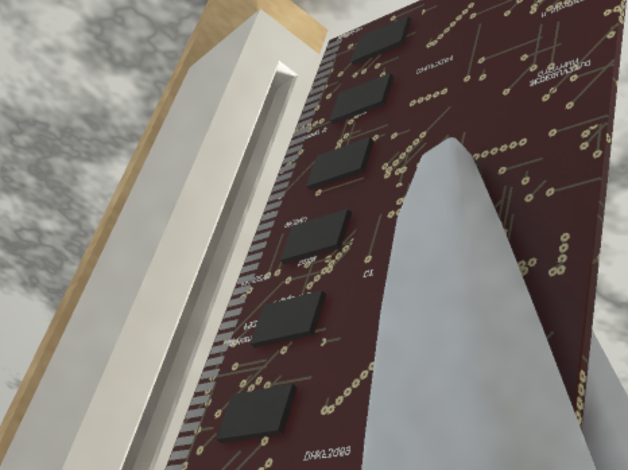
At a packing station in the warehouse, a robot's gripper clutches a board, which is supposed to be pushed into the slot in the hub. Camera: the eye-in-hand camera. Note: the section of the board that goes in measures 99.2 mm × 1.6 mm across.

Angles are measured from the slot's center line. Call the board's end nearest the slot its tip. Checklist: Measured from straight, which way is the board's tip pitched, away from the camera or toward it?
The tip is pitched 3° toward the camera.
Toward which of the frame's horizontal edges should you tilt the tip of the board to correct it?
Toward the bottom edge
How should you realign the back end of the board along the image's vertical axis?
Tilt it up
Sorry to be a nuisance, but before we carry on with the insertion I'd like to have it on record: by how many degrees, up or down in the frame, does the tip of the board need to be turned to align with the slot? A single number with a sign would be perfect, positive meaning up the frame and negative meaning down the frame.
-10°
